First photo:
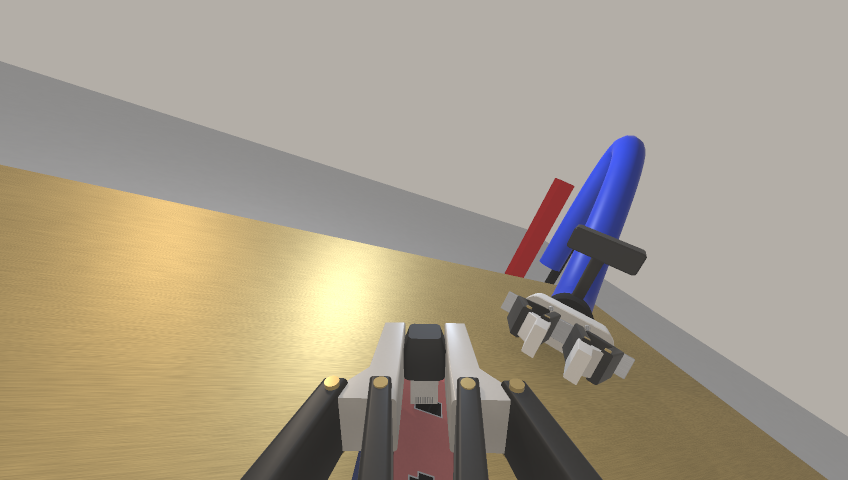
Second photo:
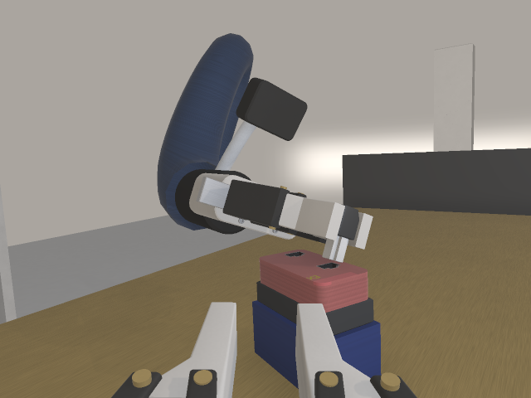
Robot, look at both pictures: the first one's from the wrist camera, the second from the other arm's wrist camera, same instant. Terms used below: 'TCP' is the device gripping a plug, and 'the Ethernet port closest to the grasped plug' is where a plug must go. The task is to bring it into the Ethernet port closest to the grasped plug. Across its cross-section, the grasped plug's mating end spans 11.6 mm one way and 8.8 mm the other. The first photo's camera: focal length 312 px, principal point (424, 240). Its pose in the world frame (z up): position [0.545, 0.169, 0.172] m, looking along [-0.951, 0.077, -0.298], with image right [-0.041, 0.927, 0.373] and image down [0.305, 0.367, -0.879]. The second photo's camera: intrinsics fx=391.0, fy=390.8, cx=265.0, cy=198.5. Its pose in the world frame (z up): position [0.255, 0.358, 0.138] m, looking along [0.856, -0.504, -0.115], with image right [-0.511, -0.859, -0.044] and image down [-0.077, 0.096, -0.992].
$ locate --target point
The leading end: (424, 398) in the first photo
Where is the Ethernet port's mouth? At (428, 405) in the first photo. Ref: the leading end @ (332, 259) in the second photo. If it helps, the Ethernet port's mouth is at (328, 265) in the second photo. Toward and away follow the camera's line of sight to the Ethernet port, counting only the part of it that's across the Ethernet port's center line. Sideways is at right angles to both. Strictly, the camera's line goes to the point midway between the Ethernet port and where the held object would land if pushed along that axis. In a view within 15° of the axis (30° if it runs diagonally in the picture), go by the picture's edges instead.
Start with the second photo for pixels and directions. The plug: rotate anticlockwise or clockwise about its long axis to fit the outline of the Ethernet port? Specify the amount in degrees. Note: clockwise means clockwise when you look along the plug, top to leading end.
2° clockwise

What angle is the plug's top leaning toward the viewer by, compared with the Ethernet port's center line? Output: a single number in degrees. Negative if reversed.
-14

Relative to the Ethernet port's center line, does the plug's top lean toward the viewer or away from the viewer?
away

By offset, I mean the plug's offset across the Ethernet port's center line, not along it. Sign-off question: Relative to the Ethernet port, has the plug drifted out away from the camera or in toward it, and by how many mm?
Out away from the camera, 2.1 mm

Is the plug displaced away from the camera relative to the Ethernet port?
Yes

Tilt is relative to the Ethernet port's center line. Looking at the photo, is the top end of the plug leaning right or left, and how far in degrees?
Right, 16°

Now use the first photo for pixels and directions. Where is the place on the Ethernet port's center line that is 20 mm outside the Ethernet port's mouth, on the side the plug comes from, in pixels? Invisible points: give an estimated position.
(446, 371)

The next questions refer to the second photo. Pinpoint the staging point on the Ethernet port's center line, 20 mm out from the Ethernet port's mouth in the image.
(327, 233)

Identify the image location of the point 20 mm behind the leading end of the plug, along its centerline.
(340, 228)

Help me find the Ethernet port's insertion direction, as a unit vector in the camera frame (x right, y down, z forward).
[0.04, 0.99, 0.11]

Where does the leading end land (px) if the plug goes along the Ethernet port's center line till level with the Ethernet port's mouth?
(332, 264)

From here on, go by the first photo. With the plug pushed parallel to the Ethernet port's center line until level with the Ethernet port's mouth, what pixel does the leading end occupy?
(421, 403)

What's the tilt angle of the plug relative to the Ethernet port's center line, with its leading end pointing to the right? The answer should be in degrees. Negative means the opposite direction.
20
